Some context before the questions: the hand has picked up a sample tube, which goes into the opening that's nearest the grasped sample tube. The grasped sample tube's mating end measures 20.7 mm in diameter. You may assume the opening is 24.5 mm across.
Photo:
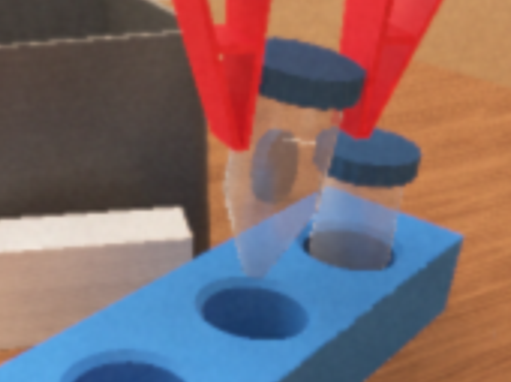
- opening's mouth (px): (256, 306)
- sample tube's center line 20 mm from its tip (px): (272, 190)
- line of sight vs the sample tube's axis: 63 degrees
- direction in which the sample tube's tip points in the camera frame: [-0.19, 0.80, 0.56]
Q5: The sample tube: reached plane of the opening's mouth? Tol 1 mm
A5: no
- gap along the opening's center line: 7 mm
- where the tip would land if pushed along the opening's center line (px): (250, 300)
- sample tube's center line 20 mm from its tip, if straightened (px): (264, 189)
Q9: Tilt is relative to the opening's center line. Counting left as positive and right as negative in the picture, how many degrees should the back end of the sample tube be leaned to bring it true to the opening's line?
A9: 5°
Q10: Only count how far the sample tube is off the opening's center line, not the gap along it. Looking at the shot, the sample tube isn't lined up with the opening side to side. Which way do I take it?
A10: Right
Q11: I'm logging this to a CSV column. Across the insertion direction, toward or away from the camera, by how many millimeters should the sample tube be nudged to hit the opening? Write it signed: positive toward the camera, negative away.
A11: 2
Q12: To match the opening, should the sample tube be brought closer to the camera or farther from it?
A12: Closer
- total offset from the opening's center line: 3 mm
